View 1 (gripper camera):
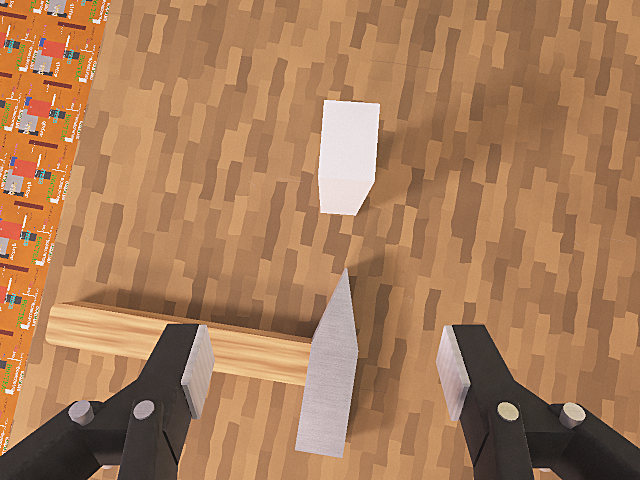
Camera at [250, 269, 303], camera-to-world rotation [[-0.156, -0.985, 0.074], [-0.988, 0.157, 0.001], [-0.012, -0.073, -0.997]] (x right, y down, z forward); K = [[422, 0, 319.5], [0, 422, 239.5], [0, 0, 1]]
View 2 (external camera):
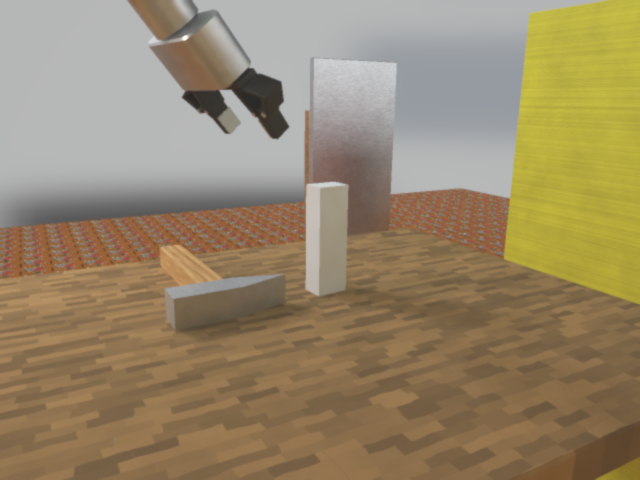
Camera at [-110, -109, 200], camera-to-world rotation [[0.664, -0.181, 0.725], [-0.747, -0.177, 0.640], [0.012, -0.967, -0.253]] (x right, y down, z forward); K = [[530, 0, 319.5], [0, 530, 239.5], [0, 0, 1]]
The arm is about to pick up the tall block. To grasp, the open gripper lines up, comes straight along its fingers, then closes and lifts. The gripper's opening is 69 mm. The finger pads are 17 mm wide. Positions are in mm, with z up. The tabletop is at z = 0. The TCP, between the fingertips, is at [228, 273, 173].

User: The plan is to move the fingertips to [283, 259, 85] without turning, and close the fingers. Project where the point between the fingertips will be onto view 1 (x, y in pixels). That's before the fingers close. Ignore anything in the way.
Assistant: [334, 204]

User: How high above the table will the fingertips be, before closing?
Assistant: 85 mm

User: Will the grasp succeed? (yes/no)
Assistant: no
